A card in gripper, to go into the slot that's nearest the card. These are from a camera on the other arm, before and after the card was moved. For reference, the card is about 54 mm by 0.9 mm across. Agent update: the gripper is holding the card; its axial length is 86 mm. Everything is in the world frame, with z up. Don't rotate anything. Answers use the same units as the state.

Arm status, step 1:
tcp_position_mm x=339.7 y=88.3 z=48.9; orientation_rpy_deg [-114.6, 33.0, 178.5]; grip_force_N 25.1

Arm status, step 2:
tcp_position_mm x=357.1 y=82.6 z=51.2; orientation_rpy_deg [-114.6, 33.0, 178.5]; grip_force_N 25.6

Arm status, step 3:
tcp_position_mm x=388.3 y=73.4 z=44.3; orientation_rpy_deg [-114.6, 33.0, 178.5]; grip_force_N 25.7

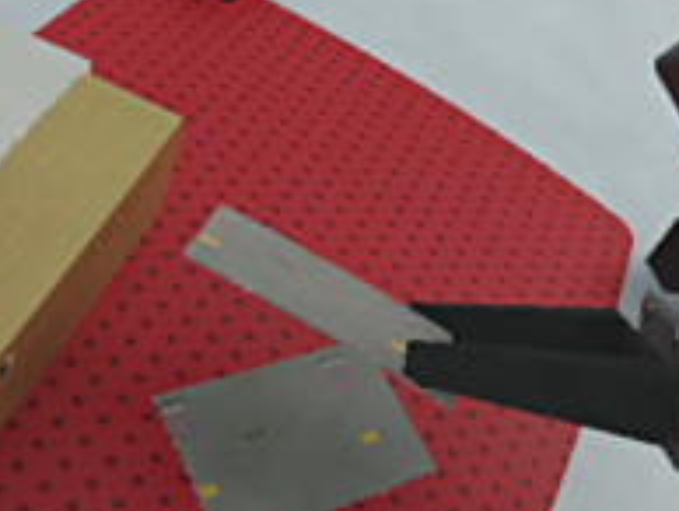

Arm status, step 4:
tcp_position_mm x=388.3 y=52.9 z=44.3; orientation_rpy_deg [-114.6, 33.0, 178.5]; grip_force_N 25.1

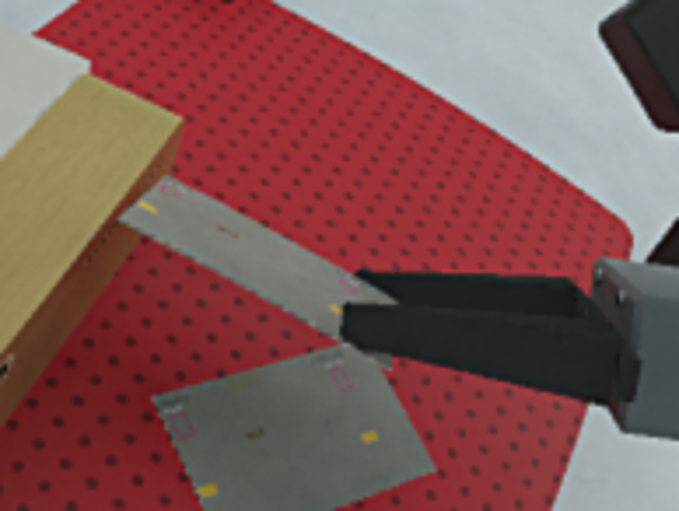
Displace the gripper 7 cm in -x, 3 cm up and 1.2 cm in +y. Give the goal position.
x=318.3 y=64.9 z=74.3
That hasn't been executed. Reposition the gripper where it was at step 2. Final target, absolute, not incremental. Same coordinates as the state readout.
x=357.1 y=82.6 z=51.2
